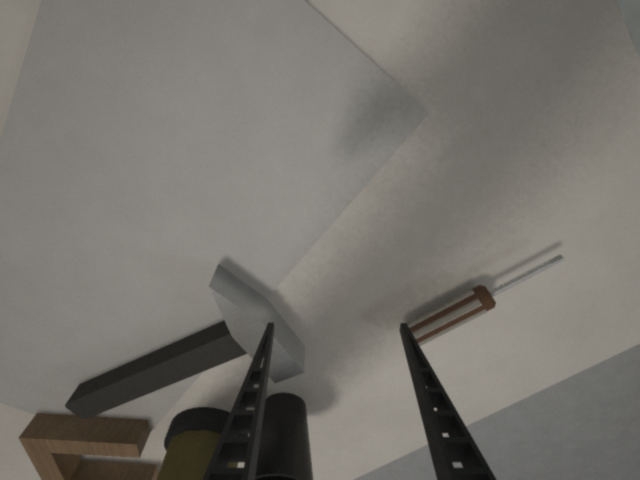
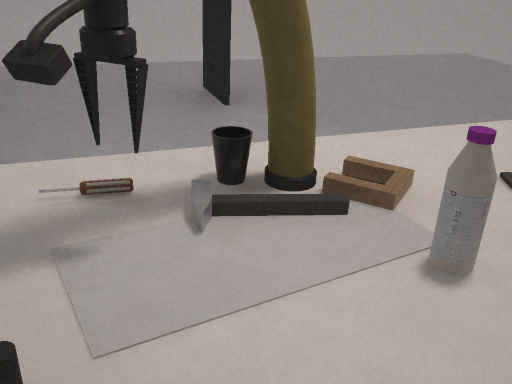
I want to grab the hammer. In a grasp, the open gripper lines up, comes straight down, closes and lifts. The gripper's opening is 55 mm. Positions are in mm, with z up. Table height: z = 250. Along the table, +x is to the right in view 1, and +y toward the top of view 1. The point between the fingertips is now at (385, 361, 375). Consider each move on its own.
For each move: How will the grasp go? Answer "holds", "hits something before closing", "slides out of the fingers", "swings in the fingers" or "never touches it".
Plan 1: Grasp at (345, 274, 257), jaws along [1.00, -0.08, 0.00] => hits something before closing
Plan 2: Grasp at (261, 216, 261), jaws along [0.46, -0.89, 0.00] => swings in the fingers
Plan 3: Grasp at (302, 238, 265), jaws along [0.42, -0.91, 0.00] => holds
